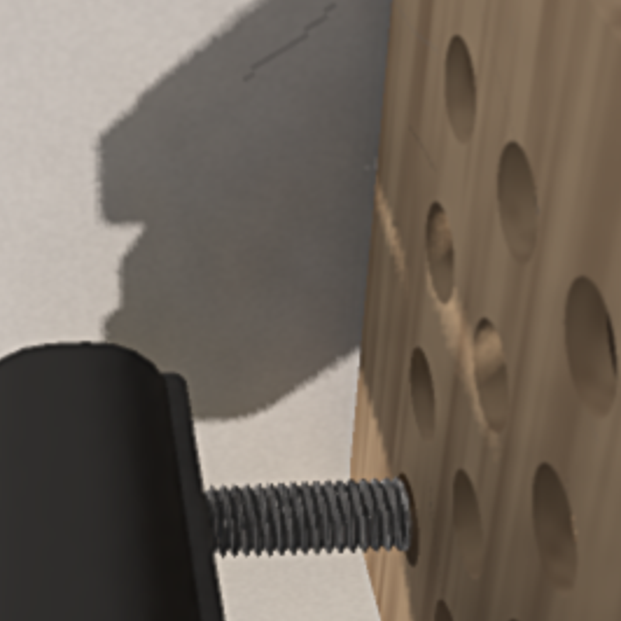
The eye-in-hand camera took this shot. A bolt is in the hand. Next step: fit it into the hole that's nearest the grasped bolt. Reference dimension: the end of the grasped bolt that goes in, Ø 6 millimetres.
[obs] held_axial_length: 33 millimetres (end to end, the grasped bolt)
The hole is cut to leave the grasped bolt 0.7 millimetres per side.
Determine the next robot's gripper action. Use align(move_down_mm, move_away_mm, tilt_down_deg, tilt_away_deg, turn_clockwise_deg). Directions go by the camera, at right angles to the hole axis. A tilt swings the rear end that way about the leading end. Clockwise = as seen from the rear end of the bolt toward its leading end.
align(0.5, -0.5, 0, 0, 0)
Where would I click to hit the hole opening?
(407, 519)
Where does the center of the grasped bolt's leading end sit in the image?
(403, 513)
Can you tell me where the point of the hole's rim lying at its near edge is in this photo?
(417, 519)
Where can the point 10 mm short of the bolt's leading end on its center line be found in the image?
(281, 518)
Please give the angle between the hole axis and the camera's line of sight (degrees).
78
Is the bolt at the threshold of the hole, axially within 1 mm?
Yes
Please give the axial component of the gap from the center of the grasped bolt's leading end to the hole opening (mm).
0.2
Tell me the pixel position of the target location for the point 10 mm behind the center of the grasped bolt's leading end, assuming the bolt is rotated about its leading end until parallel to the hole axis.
(281, 519)
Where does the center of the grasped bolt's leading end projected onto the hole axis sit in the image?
(405, 519)
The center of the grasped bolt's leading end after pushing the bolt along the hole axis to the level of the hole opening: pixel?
(405, 513)
